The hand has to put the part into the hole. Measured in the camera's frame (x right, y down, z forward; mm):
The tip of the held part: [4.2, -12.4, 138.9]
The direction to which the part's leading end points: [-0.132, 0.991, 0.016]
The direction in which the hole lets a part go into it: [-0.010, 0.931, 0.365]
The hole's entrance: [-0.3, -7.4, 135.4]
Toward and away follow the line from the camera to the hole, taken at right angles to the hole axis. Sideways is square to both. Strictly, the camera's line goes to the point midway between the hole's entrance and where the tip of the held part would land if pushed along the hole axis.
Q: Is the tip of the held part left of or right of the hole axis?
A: right

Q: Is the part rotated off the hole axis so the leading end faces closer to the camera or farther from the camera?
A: closer

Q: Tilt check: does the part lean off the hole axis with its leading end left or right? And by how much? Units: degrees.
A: left, 7°

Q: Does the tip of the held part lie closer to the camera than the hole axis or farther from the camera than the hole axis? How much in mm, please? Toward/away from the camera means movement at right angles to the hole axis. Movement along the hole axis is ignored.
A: farther, 5.1 mm
